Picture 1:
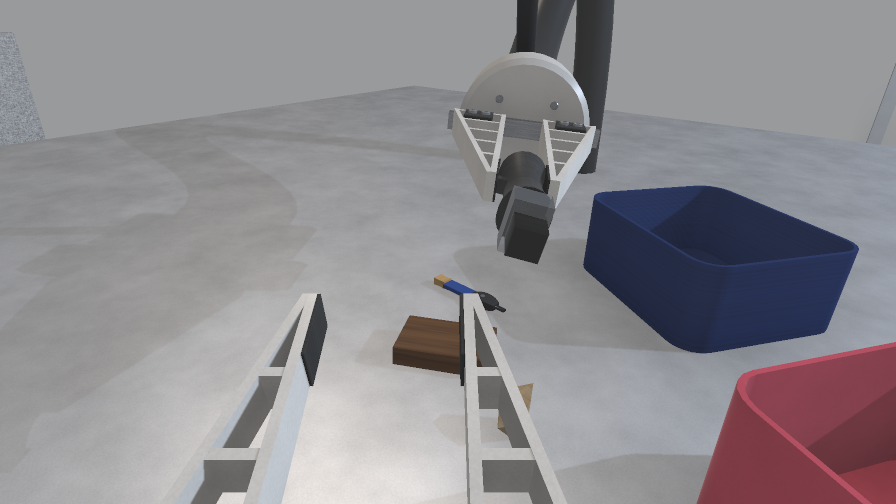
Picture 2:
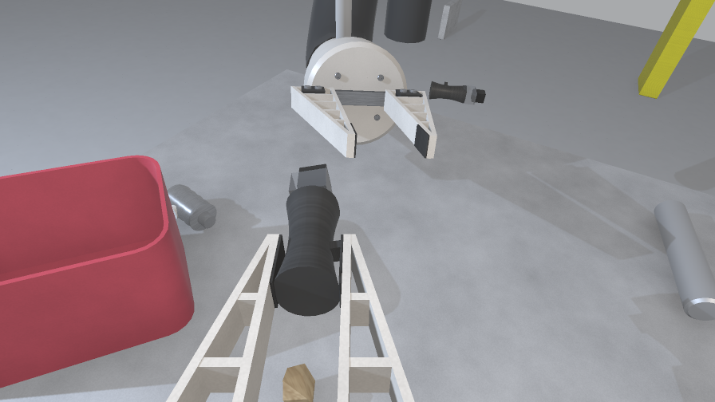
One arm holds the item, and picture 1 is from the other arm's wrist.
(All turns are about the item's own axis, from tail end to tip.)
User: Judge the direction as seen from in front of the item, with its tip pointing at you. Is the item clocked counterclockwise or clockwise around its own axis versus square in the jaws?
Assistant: clockwise
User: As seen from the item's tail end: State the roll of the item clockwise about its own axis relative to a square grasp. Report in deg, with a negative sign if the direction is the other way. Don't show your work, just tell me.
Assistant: -9
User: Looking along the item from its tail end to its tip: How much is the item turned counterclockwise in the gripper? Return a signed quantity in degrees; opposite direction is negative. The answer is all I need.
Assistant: 9
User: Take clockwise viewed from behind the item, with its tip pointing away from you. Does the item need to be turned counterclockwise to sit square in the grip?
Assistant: no
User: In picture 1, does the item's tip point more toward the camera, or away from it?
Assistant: toward
